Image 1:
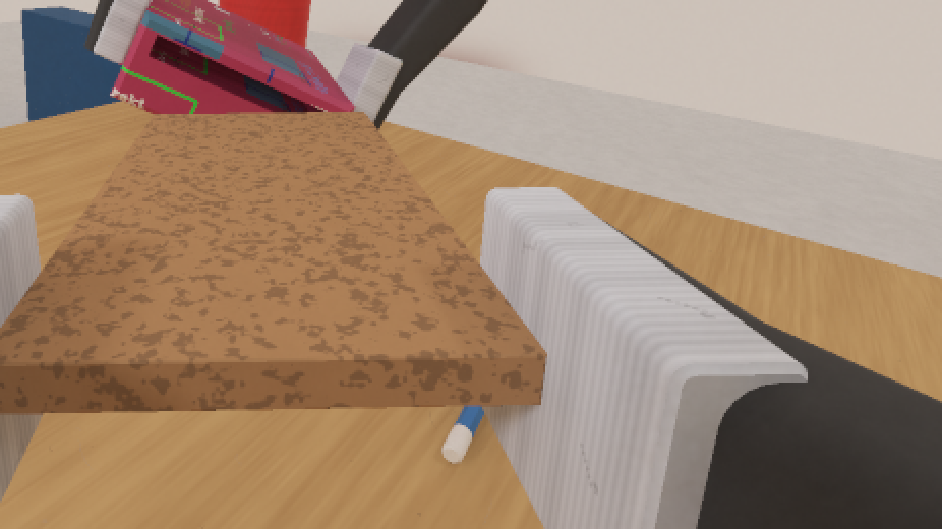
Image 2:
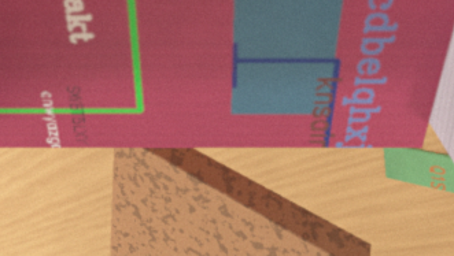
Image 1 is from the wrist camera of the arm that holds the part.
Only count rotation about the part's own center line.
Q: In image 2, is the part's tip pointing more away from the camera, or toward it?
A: toward
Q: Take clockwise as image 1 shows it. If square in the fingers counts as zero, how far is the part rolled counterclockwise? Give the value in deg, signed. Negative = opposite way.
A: 0
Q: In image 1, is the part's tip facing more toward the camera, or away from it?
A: away
